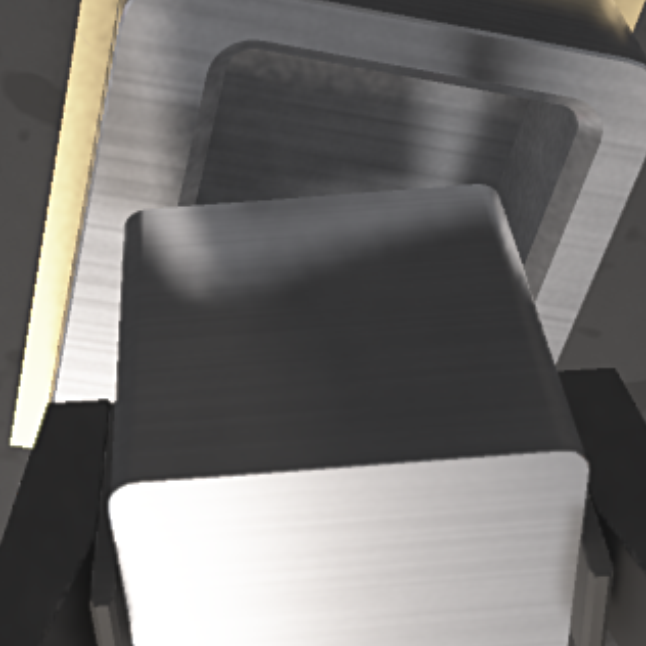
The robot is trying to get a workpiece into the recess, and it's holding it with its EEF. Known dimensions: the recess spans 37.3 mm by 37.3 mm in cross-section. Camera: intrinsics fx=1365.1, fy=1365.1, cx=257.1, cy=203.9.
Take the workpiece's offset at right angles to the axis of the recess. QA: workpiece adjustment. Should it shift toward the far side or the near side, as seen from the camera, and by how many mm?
Near side, 5 mm
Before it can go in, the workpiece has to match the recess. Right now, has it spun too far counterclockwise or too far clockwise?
counterclockwise
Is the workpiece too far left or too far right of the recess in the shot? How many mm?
Left, 7 mm
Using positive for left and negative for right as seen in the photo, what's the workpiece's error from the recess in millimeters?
+7 mm
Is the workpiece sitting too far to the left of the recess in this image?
Yes
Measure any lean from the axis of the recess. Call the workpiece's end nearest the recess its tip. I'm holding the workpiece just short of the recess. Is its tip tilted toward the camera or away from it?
Toward the camera.
